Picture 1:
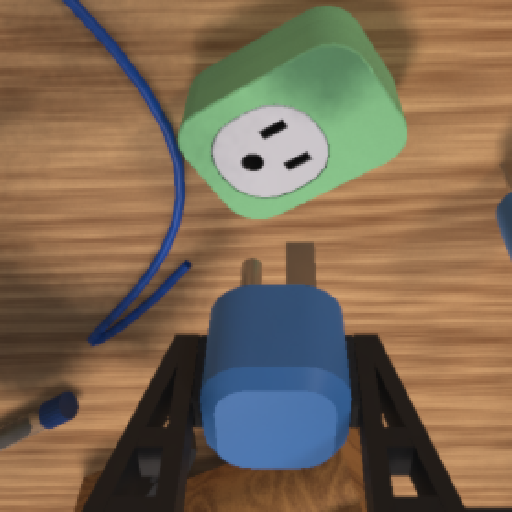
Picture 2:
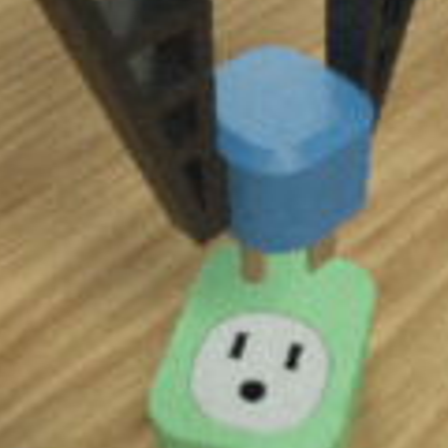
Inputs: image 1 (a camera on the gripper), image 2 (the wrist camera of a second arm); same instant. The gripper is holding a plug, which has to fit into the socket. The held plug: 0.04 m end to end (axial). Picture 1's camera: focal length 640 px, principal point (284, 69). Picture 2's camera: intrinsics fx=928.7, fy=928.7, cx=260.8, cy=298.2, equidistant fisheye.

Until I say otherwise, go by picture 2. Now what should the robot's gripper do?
Roll the plug 32° counterclockwise, as seen from its tail end. Move the plug 4.3 mm left and 1.3 mm farther from the camera. Then guide it straight in.

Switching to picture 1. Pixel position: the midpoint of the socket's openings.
(270, 153)

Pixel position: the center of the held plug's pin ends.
(277, 263)

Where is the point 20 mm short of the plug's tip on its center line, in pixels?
(276, 337)

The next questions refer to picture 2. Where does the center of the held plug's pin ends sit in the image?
(277, 260)

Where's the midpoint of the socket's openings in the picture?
(259, 369)

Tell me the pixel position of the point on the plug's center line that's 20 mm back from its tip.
(275, 183)

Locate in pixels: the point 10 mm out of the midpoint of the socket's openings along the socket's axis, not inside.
(258, 342)

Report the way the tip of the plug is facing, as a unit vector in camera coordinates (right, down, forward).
[0.03, 0.64, 0.77]

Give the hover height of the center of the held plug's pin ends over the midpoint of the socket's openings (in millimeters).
37.2

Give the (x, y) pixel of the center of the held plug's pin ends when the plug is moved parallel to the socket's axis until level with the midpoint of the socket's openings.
(279, 373)

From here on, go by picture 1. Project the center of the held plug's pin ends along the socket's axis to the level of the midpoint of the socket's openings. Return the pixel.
(278, 164)
